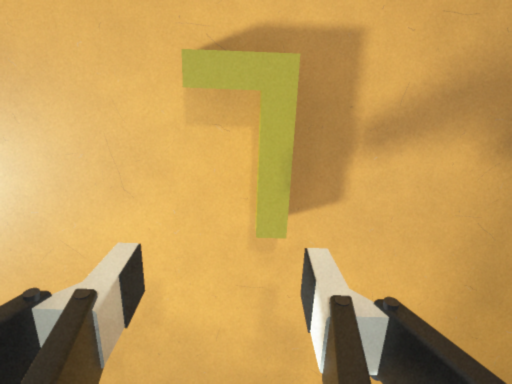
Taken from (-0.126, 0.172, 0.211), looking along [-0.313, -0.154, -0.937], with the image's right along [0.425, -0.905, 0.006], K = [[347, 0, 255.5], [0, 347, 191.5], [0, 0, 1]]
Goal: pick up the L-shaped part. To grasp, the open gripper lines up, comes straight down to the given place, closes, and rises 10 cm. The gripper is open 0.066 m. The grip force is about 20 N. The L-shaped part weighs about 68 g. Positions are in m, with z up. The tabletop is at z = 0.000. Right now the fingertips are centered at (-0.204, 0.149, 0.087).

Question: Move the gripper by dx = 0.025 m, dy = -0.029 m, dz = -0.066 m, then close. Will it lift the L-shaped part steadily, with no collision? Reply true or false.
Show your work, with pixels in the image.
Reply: Open fingertips: (238, 189) and (351, 192)
Their height above the table: 0.021 m
Way in: clear.
The fingers overlap it by 0.009 m from their tips.
Width at the pads: 0.021 m
Once gripped, the pads press on it head-on.
Weight: about 68 g
Center of mass: (261, 126), 0.037 m horizontally from the middle of where it's gripped
The pads can hold that.
Answer: true

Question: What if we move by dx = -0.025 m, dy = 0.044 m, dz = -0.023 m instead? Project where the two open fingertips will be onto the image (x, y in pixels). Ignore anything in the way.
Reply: (53, 247) and (191, 251)

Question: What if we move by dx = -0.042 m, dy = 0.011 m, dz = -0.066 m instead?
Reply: (136, 256) and (241, 258)
